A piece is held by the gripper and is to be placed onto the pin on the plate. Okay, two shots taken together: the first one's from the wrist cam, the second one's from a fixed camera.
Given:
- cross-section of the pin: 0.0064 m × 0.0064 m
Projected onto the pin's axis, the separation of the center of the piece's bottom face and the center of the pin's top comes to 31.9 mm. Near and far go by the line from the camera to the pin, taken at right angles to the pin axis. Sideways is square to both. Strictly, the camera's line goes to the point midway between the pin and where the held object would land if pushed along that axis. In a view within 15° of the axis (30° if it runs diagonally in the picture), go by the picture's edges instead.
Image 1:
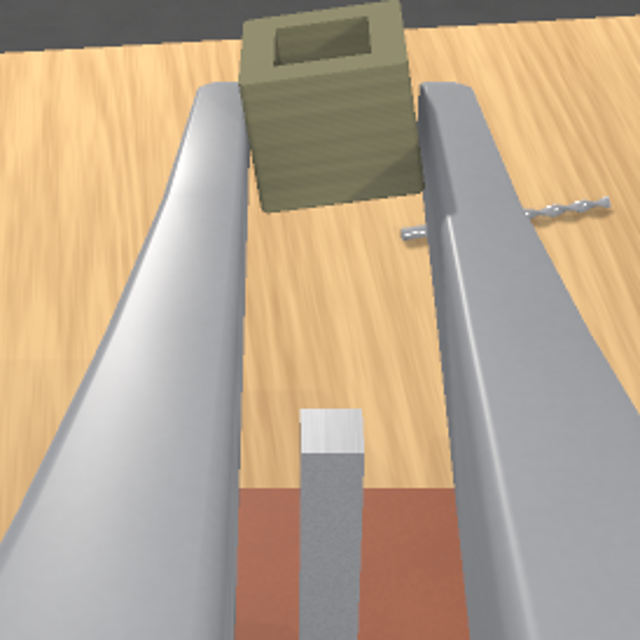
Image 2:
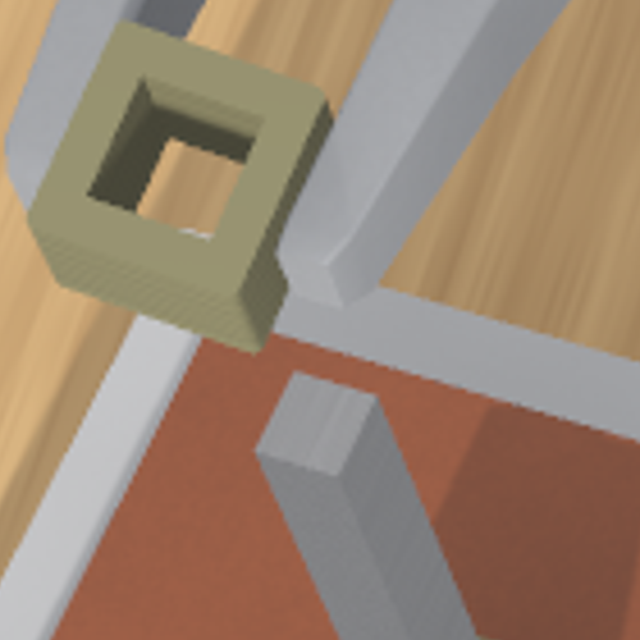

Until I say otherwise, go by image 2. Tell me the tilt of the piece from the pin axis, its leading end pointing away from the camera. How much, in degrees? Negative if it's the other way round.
12

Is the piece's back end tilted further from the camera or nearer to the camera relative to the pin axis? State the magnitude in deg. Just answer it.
12° nearer

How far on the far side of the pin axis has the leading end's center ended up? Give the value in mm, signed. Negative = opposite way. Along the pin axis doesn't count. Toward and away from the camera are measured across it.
-0.7

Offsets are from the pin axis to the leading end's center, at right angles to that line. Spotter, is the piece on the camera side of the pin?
Yes

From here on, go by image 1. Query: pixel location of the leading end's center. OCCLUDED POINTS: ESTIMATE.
(341, 167)

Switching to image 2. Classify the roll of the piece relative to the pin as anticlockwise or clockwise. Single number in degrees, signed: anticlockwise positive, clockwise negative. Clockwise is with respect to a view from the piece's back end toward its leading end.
0

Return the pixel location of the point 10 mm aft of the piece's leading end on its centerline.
(181, 170)

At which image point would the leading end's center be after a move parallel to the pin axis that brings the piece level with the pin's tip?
(300, 440)

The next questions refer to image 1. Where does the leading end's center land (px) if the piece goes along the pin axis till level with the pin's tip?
(336, 419)

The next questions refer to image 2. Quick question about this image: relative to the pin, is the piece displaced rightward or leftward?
It's displaced leftward.

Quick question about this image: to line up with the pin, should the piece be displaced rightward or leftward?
It should be displaced rightward.

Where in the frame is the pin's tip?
(315, 423)

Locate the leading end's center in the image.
(202, 218)

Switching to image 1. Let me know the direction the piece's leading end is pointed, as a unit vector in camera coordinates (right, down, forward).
[0.15, 0.90, 0.41]

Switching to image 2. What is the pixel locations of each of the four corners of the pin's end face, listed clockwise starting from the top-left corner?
(294, 371), (377, 395), (337, 476), (254, 451)

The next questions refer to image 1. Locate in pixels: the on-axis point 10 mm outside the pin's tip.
(333, 357)

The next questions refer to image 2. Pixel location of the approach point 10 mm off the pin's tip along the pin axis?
(286, 356)

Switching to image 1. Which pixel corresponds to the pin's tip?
(332, 430)

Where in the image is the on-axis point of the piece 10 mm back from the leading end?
(326, 68)
